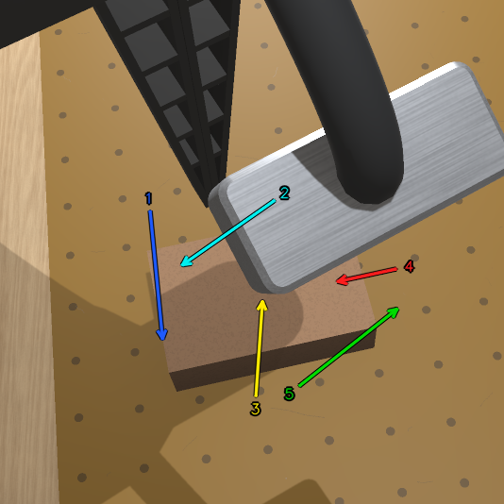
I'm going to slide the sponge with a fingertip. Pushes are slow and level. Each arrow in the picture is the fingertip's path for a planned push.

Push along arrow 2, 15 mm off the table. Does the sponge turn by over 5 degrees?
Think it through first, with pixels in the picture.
The push goes from (274, 200) to (182, 264).
In the picture, it goes mostly left.
The center of mass is at (261, 299).
The push's line passes above the center of mass.
Pushing left, above the center of mass, turns it counterclockwise.
Answer: Yes.
